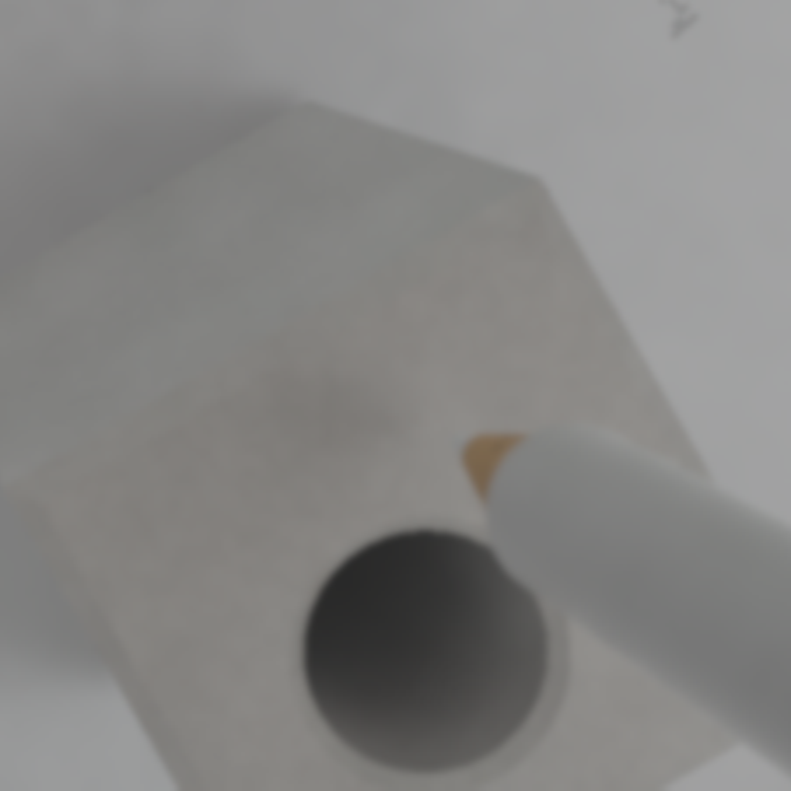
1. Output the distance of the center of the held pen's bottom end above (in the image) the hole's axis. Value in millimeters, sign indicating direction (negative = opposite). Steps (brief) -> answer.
Leading end at [459, 441], hole at [430, 656]
Gap along the axis ≈ 3.2 mm
Pushed straight in, it lands at [438, 426]
Its miss has a component of 230.6 px toward the top of the picture
Scale that way ≈ 20.77 px/mm
Offset = 230.6 / 20.77 = 11.1 mm
Answer: 11.1
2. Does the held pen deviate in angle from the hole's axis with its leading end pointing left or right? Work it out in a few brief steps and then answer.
Leading end at [459, 441]
20 mm back along its center line: [664, 567]
If it were straight, that would be at [629, 566]
The difference has a component of 35.1 px right
At about 26.54 px/mm, that's 35.1 / 26.54 = 1.3 mm
Its back end leans asin(1.3 / 20) = 4° that way, so its leading end points left
Answer: left
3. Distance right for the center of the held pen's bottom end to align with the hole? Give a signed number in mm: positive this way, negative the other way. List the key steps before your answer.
Leading end at [459, 441], hole at [430, 656]
Gap along the axis ≈ 3.2 mm
Pushed straight in, it lands at [438, 426]
Its miss has a component of 6.5 px right
Scale that way ≈ 20.88 px/mm
Offset = 6.5 / 20.88 = 0.3 mm
Answer: -0.3
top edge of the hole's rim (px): [431, 533]
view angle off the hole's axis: 24°
